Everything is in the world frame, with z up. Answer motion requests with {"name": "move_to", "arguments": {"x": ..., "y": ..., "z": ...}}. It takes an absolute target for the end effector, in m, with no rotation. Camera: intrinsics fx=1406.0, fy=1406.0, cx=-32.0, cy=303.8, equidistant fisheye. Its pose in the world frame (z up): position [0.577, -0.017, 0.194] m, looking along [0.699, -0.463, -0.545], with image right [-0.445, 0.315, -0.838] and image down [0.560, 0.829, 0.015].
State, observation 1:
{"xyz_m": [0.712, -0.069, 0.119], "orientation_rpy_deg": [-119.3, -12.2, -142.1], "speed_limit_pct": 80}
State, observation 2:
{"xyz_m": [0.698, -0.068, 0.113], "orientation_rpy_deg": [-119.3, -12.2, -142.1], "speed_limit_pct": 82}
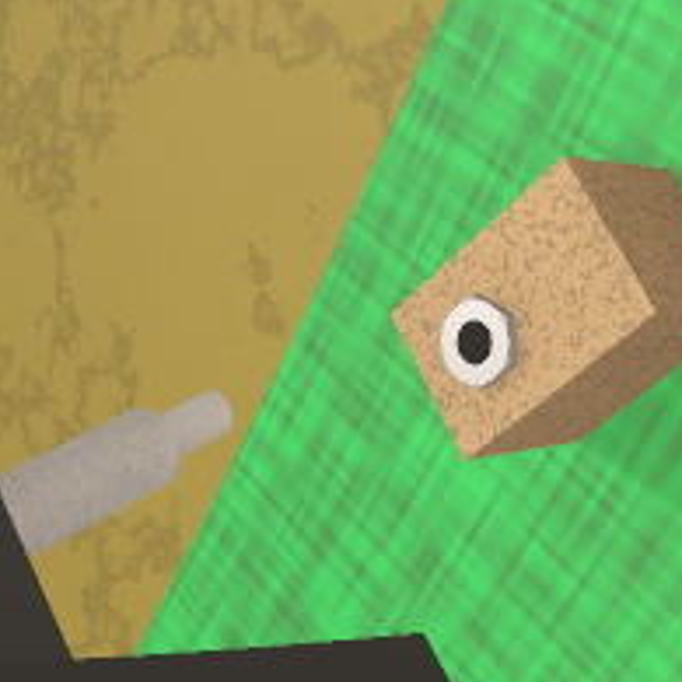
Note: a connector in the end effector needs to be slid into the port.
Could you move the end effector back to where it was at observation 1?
{"name": "move_to", "arguments": {"x": 0.712, "y": -0.069, "z": 0.119}}
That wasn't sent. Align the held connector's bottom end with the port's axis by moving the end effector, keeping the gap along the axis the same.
{"name": "move_to", "arguments": {"x": 0.691, "y": -0.071, "z": 0.113}}
